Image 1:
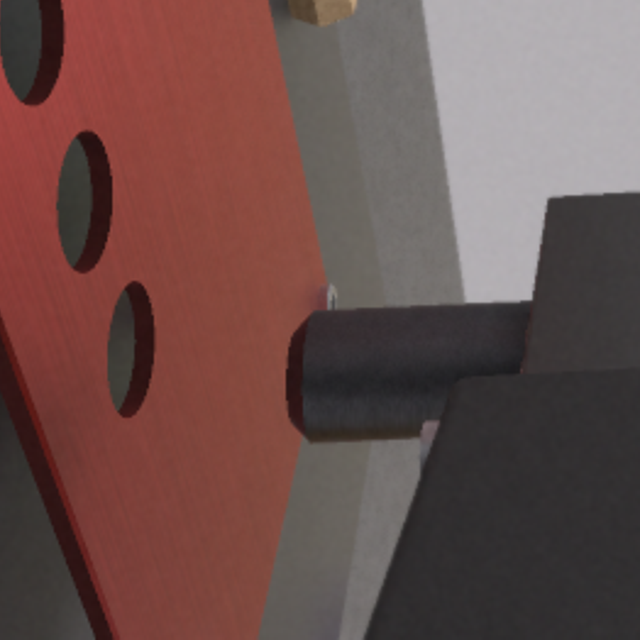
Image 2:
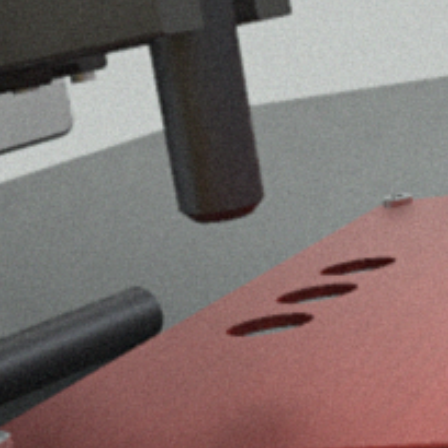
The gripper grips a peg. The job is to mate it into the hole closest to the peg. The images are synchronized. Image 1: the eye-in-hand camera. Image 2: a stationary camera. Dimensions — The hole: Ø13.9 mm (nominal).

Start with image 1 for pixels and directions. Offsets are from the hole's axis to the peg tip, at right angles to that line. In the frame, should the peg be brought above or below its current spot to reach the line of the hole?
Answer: Above
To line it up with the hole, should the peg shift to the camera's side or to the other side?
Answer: the other side
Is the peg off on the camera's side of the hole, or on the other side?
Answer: the camera's side
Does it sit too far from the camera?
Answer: No.
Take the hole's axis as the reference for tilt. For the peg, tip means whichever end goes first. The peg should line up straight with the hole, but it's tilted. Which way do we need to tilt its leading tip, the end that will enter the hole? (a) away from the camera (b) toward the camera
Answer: a
